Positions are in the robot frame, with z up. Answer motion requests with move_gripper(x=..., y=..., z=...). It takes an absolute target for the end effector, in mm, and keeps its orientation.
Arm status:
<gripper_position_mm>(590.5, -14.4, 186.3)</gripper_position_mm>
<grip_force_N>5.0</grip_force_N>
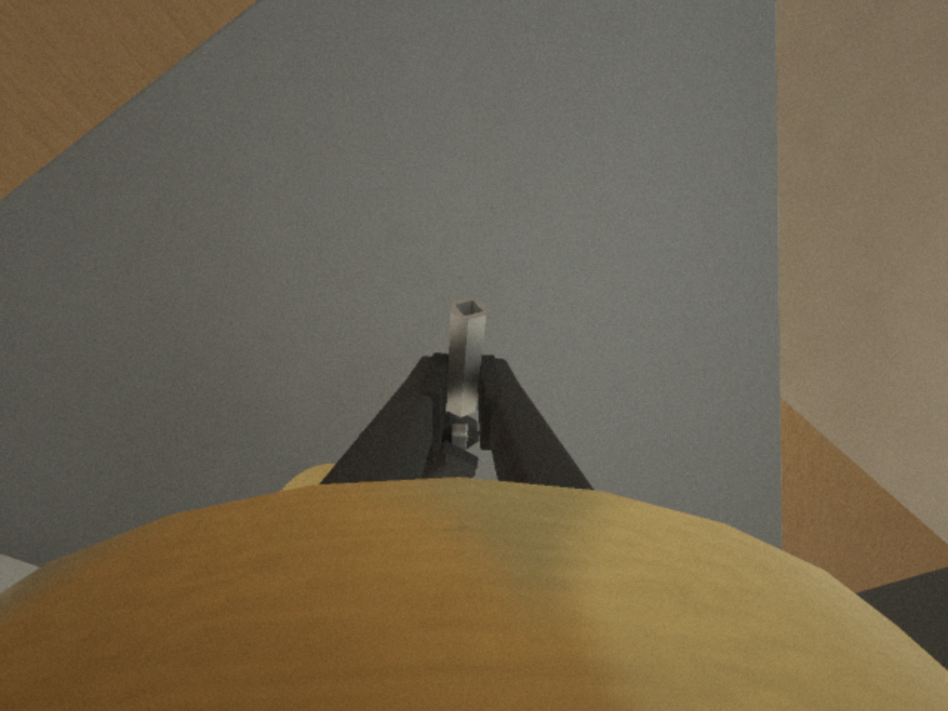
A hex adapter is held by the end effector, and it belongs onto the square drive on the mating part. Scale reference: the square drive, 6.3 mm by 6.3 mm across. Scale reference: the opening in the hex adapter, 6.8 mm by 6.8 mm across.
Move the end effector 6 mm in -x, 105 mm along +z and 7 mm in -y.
move_gripper(x=584.5, y=-21.4, z=291.3)
